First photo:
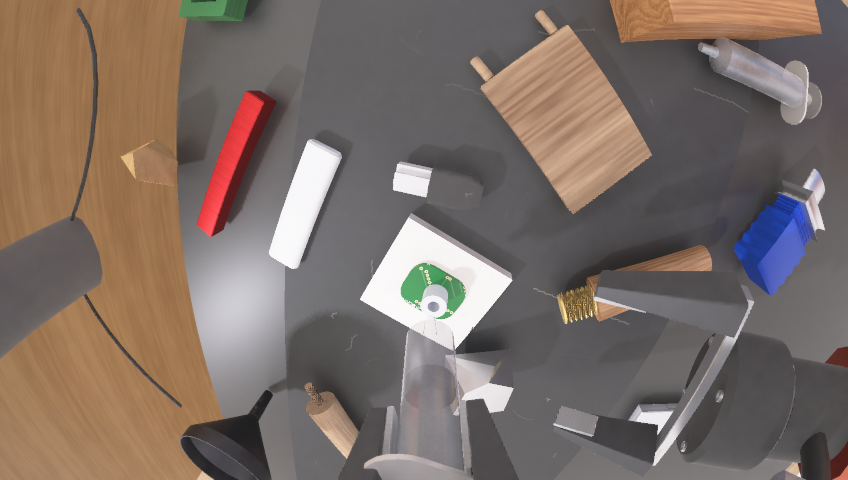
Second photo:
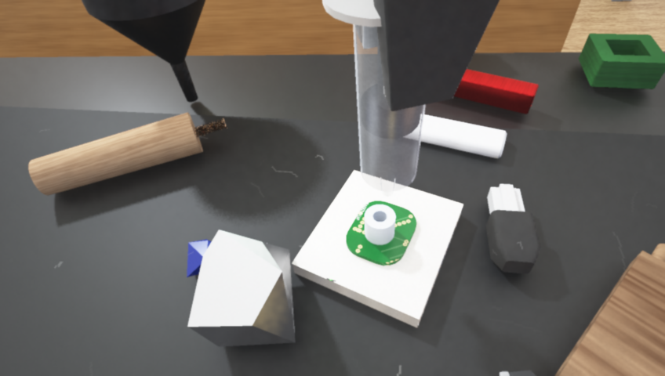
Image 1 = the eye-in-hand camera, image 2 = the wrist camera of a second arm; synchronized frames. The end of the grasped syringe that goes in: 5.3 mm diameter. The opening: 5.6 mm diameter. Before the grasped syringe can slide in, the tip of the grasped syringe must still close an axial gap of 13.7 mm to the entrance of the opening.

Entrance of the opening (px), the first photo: [433, 306]
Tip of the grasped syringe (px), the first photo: [430, 319]
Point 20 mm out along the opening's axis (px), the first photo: [428, 333]
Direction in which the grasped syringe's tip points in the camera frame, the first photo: [0.00, -0.37, 0.93]
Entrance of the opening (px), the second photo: [379, 216]
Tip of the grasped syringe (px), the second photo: [387, 191]
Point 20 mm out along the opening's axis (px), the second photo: [381, 179]
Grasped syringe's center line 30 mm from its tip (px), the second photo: [389, 131]
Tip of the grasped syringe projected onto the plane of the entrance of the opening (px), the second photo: [386, 215]
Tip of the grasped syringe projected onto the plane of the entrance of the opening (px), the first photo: [433, 302]
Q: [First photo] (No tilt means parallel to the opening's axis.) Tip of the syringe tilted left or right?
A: Left
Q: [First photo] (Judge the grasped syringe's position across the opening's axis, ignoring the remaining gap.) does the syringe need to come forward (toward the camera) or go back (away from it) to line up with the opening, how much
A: back, 2.4 mm
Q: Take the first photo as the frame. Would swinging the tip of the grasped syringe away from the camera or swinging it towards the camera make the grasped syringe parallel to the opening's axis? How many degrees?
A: Away, 0.5 deg
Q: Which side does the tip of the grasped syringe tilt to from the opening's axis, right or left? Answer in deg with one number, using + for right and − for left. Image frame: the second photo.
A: 0.4
